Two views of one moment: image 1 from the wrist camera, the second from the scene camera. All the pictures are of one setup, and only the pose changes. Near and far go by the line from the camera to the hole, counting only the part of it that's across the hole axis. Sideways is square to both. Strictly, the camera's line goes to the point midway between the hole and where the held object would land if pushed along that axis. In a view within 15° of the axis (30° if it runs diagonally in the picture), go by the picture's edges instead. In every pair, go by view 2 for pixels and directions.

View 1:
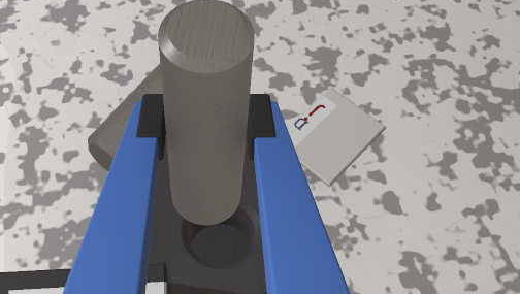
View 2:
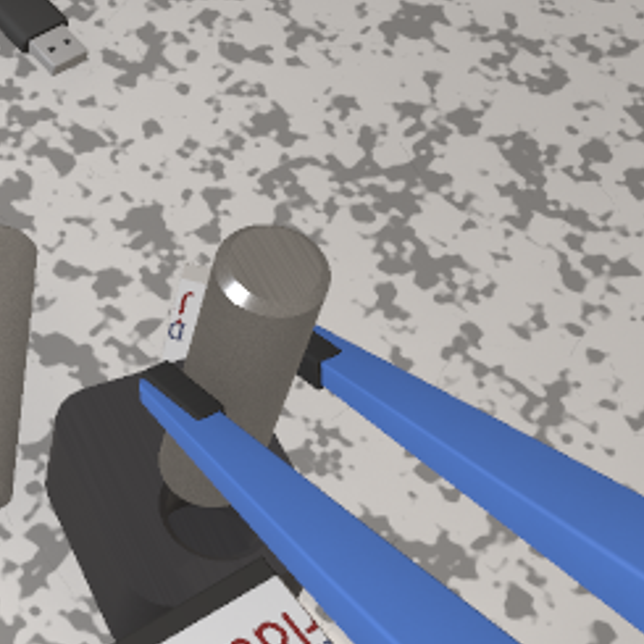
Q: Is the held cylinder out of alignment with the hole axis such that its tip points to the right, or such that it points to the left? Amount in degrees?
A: 0°
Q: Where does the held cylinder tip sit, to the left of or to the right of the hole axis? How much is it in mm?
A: 4.8 mm left
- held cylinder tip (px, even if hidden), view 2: (205, 469)
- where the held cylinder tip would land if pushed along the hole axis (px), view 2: (192, 509)

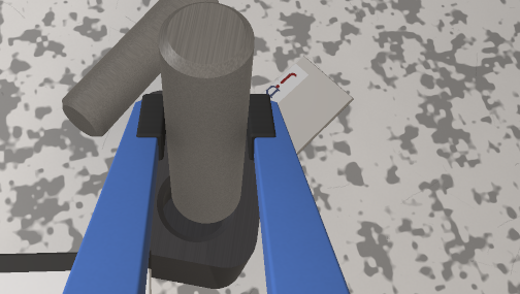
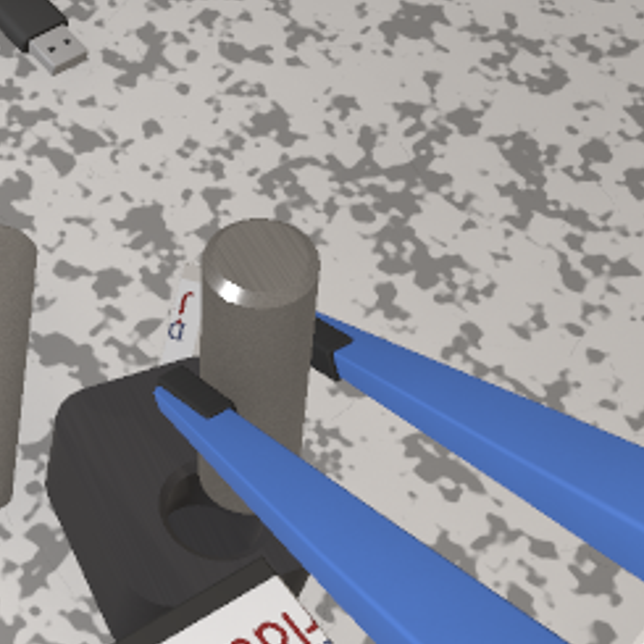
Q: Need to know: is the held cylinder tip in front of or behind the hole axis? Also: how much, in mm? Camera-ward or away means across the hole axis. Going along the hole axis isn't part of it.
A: 1.5 mm in front
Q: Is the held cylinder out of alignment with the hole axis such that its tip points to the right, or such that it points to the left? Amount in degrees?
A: 9° right
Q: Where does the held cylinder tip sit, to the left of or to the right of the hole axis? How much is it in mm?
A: 3.7 mm right
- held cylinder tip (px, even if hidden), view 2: (247, 476)
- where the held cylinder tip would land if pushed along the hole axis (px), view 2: (231, 521)

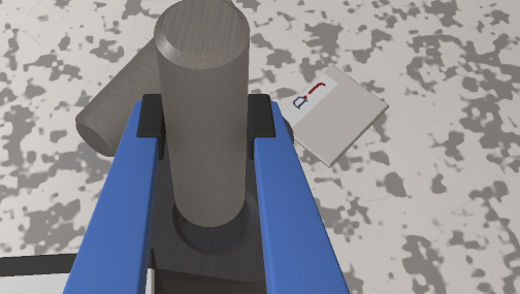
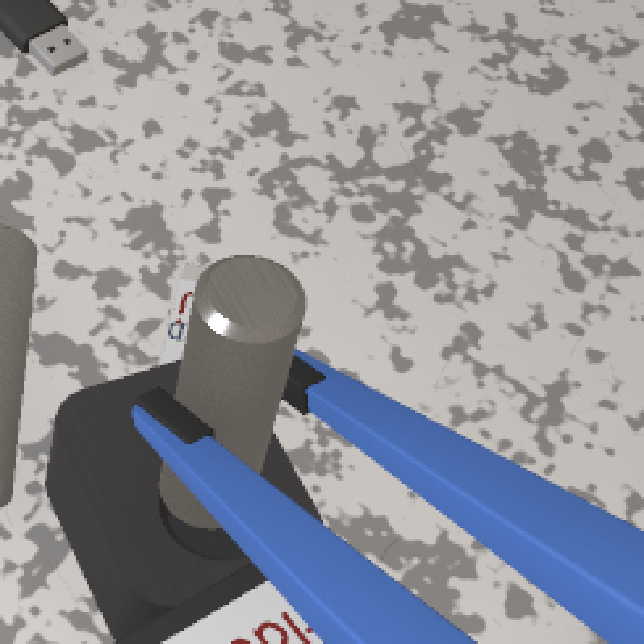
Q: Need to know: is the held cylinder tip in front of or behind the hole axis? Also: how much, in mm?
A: 0.6 mm behind
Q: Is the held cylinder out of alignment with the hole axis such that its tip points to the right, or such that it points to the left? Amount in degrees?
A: 3° right
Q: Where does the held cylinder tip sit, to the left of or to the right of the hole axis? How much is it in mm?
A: 3.3 mm left
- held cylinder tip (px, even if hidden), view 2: (205, 492)
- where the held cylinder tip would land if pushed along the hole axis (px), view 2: (202, 501)
